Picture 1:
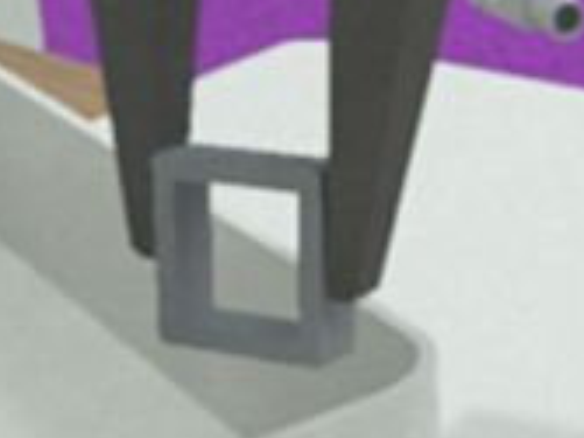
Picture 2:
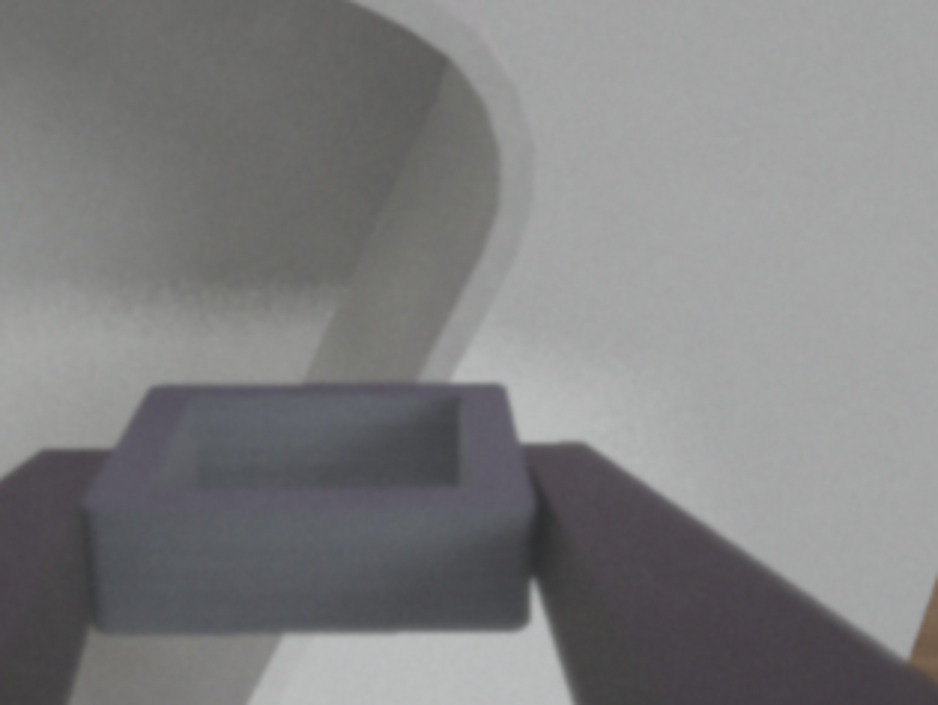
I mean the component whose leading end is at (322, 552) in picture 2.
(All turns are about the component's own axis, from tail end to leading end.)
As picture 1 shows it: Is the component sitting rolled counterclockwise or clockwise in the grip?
counterclockwise
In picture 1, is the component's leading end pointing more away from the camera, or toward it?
toward
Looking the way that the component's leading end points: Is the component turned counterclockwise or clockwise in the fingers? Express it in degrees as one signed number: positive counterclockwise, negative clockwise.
-3
